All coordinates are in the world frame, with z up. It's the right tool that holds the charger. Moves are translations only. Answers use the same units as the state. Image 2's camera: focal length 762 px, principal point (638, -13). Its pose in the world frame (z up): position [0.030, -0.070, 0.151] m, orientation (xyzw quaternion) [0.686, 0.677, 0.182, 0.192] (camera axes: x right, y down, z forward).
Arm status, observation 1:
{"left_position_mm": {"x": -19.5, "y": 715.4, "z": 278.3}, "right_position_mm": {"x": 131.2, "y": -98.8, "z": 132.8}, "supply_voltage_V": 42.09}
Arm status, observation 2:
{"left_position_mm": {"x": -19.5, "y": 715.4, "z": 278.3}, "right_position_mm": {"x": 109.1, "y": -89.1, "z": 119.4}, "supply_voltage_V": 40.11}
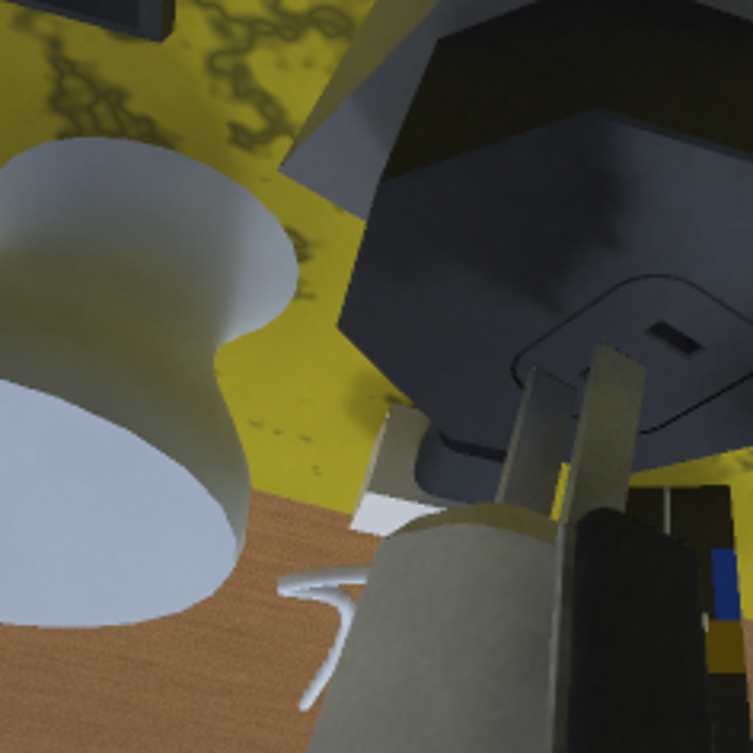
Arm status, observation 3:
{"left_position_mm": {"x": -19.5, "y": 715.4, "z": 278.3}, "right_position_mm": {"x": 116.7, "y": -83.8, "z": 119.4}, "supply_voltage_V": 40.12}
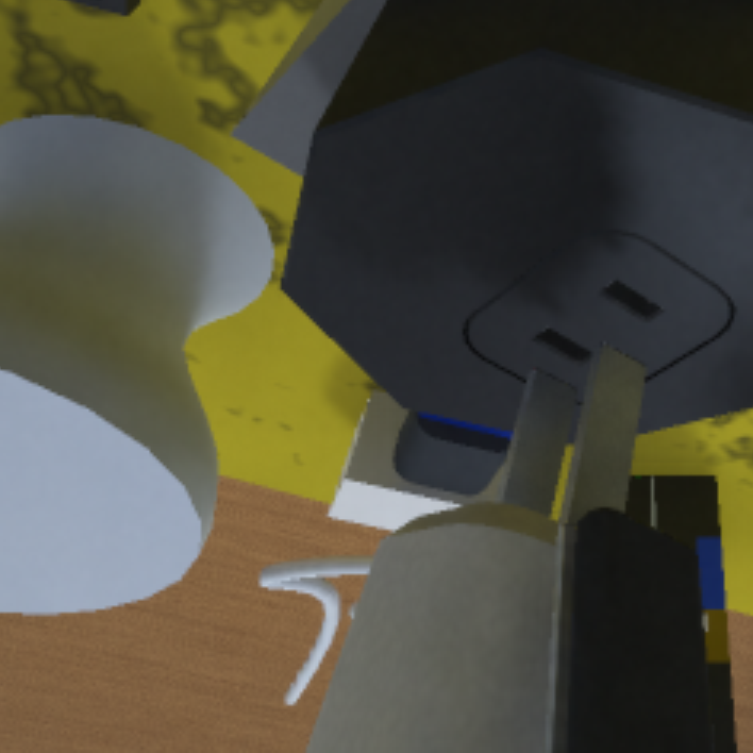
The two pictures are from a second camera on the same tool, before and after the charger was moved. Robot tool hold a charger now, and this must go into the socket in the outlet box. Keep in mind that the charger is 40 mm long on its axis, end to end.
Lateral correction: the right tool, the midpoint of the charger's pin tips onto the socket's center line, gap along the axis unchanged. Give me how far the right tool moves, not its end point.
{"x": 3.5, "y": 0.6, "z": 0.0}
